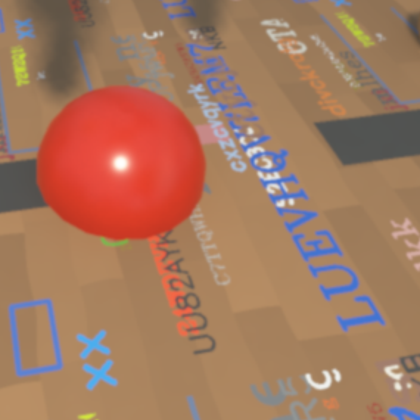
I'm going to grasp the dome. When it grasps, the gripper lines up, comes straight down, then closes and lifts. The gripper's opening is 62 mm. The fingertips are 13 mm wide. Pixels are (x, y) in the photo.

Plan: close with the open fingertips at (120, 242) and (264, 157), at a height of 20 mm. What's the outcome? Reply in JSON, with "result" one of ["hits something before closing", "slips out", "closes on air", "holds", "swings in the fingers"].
{"result": "closes on air"}
